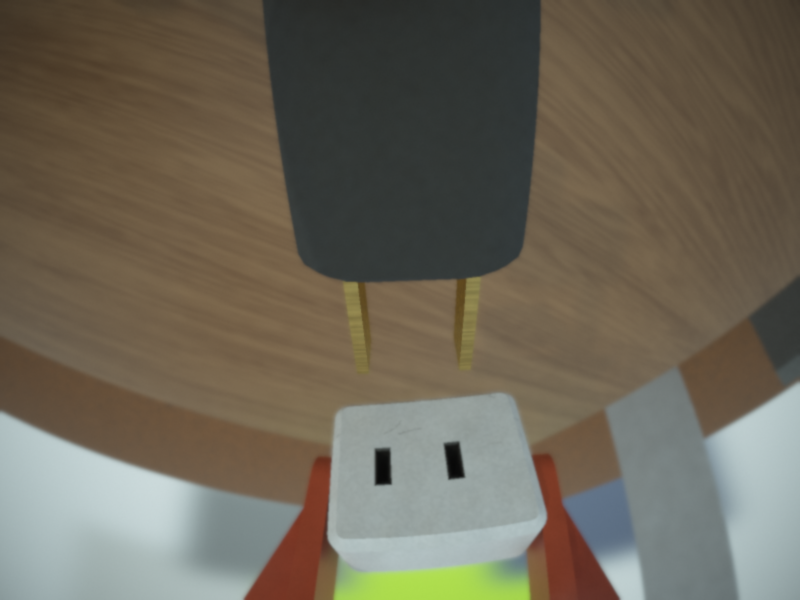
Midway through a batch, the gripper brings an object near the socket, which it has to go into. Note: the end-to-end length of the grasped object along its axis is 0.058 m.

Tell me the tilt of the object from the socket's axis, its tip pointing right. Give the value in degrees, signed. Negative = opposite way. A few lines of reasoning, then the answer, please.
Tip at [413, 357]
30 mm back along its center line: [406, 115]
If it were straight, that would be at [394, 117]
The difference has a component of 12.0 px right
At about 11.09 px/mm, that's 12.0 / 11.09 = 1.1 mm
Its back end leans asin(1.1 / 30) = 2° that way, so its tip points left
Final answer: -2
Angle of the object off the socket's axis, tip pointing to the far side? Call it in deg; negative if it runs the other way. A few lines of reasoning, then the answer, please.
If it were straight, the object would be seen about 44° from end-on
It's seen about 45° from end-on
Its back end leans 45 - 44 = 1° to the far side, so its tip points to the near side
Final answer: -1
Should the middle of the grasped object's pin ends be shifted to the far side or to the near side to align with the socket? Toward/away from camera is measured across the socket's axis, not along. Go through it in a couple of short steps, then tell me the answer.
Tip at [413, 357], socket at [418, 463]
Gap along the axis ≈ 25.7 mm
Pushed straight in, it lands at [420, 454]
Its miss has a component of 9.0 px to the far side
Scale that way ≈ 4.77 px/mm
Offset = 9.0 / 4.77 = 1.9 mm
Final answer: near side
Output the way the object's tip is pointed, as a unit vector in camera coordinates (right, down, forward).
[0.04, 0.81, 0.59]
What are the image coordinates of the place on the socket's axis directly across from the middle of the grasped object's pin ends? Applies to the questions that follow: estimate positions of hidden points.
[410, 367]
